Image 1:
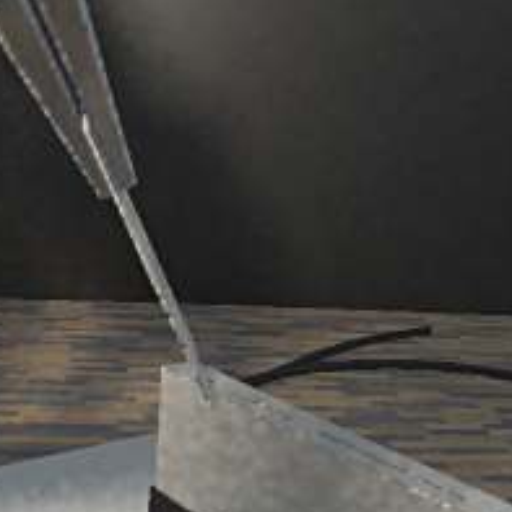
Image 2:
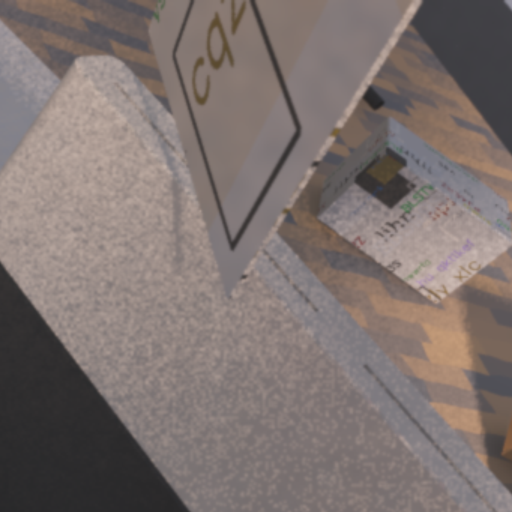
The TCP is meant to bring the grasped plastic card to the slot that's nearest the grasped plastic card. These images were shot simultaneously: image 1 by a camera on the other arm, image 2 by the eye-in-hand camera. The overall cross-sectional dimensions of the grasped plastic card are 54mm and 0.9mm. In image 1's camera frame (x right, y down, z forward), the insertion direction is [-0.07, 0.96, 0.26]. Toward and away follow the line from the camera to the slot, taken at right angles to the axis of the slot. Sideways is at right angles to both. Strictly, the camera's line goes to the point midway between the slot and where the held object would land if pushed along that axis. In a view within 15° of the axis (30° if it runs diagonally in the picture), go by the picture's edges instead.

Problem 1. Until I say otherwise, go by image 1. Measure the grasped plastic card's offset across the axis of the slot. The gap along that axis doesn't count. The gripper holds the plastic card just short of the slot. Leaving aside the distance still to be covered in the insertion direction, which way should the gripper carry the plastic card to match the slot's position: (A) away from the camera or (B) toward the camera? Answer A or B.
A

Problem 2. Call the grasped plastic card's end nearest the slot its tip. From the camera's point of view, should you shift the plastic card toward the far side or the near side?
The far side

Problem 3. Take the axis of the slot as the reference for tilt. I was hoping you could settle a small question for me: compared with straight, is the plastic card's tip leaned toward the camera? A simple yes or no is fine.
No

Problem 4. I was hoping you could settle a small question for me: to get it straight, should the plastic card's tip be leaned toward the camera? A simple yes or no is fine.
Yes

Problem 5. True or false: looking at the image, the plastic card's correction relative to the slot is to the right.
True

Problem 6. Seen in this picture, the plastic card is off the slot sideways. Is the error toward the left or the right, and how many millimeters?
Toward the left, 10 mm

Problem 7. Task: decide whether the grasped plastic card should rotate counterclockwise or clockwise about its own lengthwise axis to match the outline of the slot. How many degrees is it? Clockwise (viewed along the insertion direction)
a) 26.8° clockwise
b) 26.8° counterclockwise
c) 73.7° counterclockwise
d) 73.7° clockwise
b

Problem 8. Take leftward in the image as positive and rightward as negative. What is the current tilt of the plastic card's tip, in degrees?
-24.1°

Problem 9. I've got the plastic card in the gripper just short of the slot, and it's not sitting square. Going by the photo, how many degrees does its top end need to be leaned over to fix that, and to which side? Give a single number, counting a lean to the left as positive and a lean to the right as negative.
-24.1°
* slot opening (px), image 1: (235, 392)
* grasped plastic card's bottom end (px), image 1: (201, 373)
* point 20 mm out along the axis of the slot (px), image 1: (240, 326)
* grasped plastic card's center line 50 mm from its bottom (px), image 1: (134, 223)
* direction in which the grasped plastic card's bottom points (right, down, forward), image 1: [0.34, 0.82, 0.47]
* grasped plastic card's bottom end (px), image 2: (187, 155)
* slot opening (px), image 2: (210, 190)
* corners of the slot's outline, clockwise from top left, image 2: (115, 86), (120, 86), (314, 305), (311, 307)
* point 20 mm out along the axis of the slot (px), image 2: (292, 101)
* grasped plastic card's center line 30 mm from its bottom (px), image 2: (247, 14)
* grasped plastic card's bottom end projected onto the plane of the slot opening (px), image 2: (164, 182)
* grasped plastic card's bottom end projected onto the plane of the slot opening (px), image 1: (200, 393)

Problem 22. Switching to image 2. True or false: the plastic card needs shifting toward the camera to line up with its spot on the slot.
False

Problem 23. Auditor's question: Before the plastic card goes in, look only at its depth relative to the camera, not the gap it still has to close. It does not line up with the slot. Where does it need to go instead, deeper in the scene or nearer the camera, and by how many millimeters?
Deeper in the scene, 8 mm
